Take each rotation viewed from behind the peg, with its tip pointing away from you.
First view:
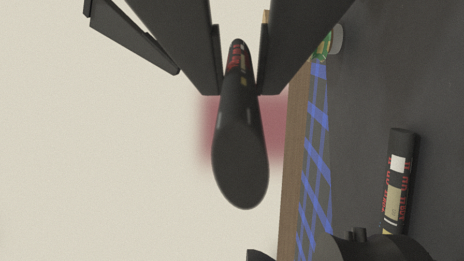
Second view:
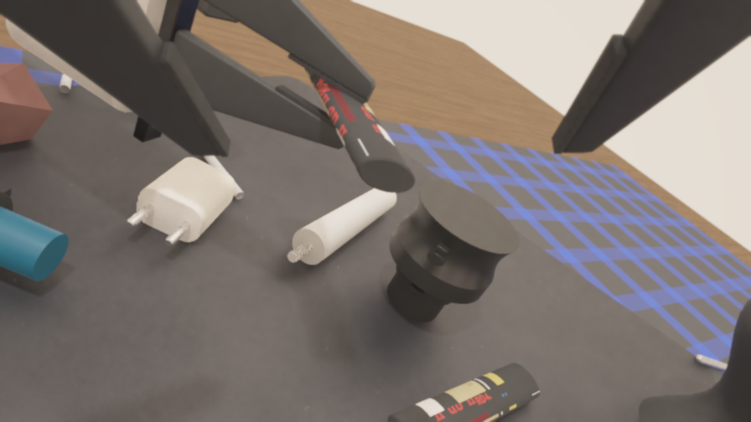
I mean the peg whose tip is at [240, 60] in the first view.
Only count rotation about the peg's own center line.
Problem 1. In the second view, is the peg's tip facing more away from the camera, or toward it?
Toward

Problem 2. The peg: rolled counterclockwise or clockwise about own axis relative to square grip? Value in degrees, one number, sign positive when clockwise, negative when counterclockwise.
-8

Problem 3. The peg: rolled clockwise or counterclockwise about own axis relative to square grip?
Counterclockwise
